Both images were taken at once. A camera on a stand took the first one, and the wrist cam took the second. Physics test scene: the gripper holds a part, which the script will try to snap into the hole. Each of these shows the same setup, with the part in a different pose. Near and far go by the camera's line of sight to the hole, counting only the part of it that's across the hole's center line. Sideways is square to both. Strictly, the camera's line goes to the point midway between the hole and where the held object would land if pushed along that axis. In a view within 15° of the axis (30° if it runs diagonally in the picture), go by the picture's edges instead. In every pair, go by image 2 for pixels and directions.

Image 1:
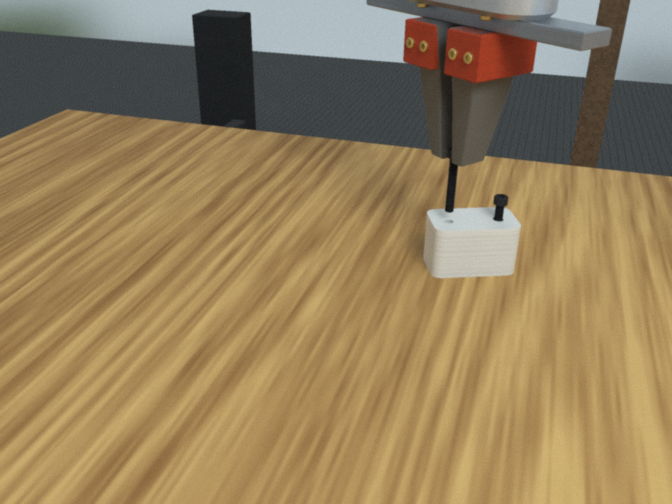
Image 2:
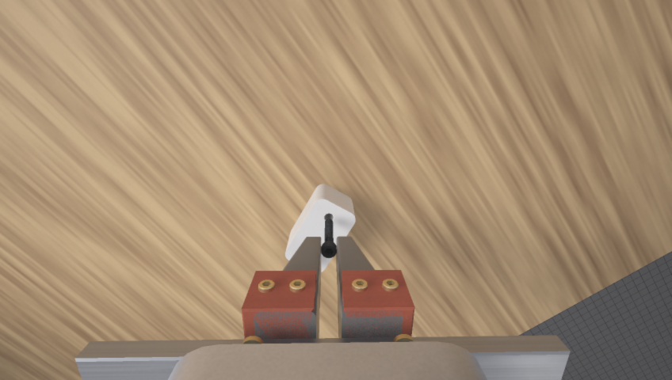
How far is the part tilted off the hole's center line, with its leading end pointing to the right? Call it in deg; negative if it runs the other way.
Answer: 0
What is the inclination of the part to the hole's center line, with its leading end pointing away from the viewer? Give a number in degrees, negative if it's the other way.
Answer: 0

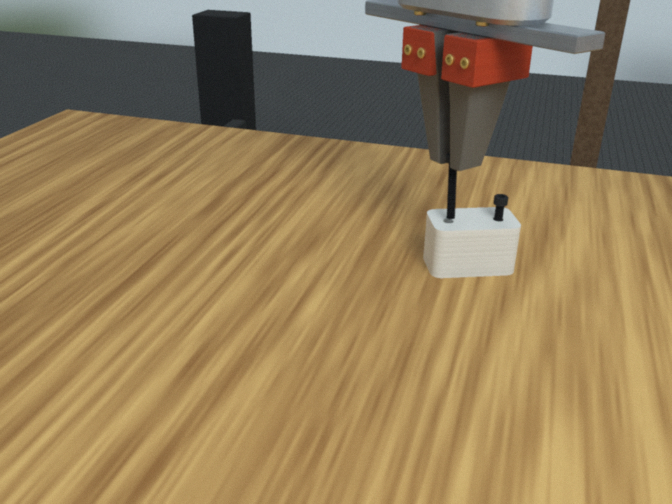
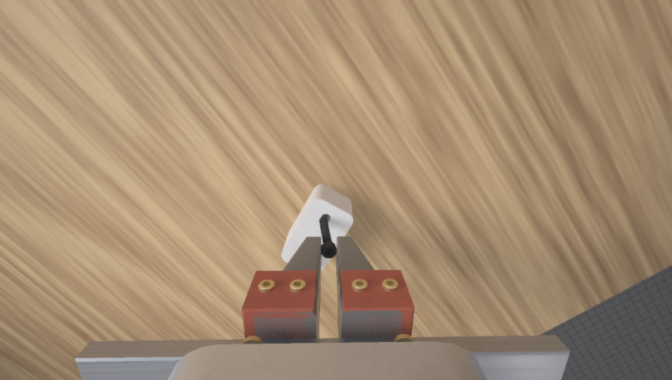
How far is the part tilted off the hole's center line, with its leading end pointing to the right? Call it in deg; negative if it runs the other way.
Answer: -8
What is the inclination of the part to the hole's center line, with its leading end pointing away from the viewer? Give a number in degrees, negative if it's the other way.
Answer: -2

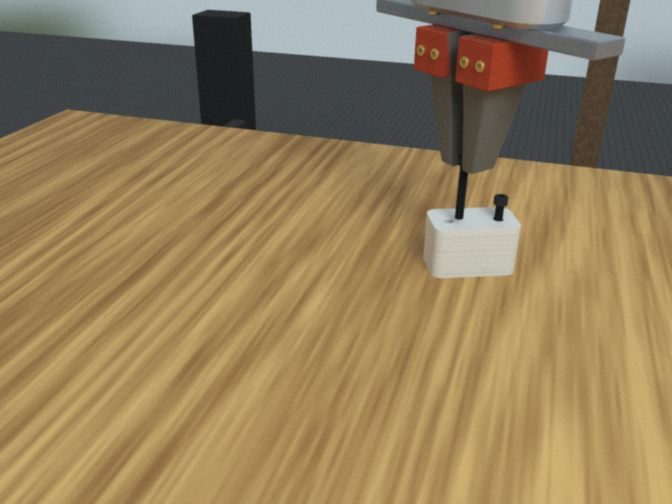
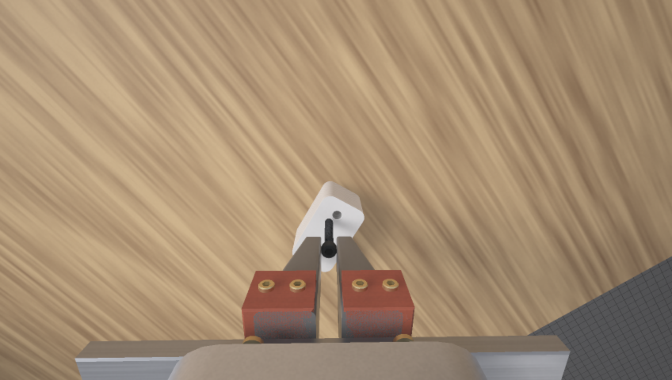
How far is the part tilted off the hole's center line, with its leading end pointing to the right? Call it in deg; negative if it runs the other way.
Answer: 0
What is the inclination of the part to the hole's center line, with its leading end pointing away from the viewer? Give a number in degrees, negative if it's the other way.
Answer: 0

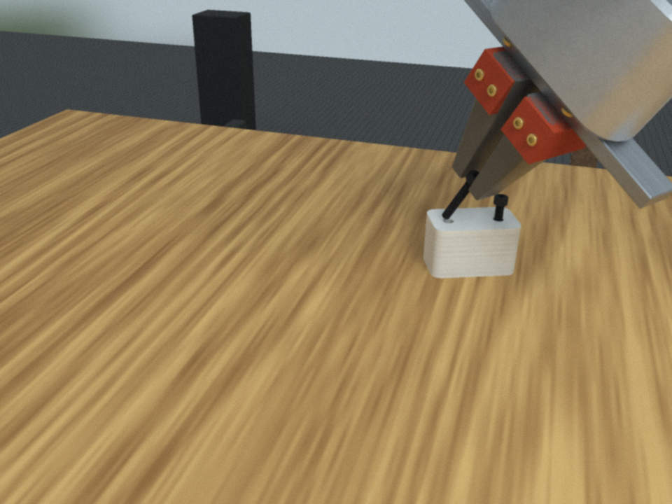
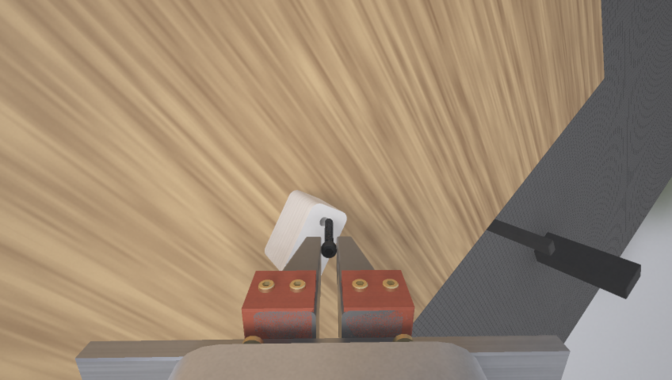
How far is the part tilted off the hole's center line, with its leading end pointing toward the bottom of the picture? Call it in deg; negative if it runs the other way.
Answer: -20
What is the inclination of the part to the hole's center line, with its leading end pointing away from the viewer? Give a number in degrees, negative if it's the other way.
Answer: 24

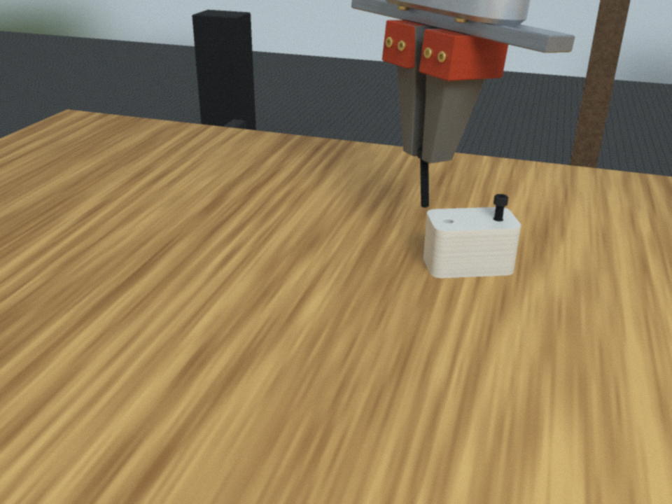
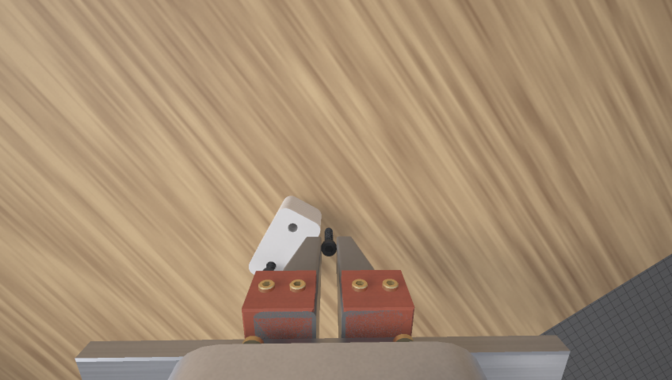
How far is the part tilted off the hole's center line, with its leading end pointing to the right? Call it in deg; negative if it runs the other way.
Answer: 1
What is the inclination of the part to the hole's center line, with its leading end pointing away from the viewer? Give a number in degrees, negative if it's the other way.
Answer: 6
